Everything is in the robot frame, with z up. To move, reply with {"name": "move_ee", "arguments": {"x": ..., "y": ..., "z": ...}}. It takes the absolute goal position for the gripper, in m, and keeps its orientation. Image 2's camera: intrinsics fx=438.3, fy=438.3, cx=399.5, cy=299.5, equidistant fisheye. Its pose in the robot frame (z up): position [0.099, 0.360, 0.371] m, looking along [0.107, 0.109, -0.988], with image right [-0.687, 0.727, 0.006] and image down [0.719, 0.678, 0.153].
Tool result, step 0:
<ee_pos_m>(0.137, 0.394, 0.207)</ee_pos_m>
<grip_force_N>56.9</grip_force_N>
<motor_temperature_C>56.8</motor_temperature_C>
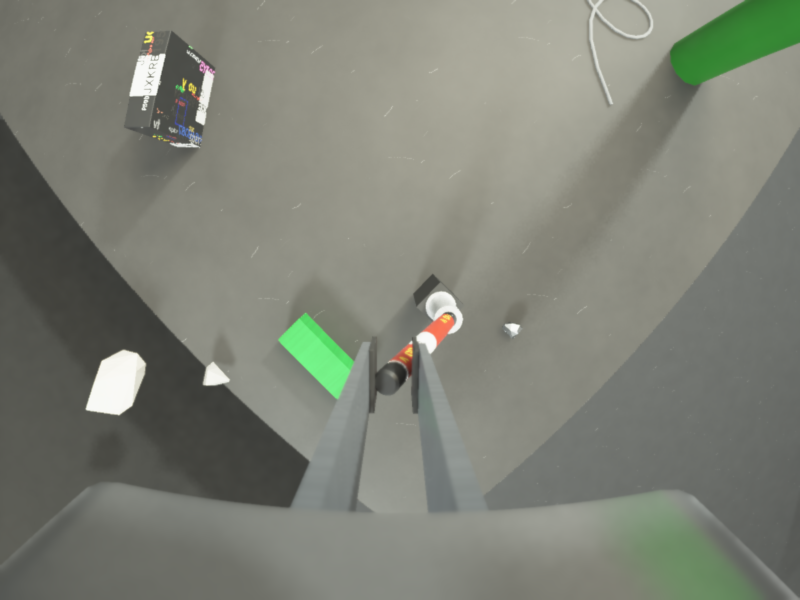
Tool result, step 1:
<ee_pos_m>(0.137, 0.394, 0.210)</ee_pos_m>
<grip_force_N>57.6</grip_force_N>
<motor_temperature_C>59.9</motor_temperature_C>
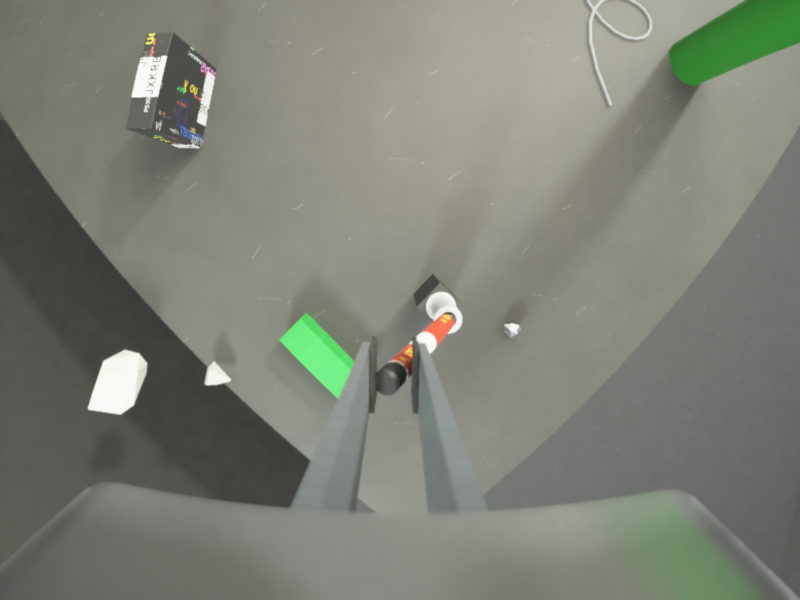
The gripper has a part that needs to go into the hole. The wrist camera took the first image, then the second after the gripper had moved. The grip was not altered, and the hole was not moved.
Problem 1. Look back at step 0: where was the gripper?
(0.137, 0.394, 0.207)

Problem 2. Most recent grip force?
57.6 N
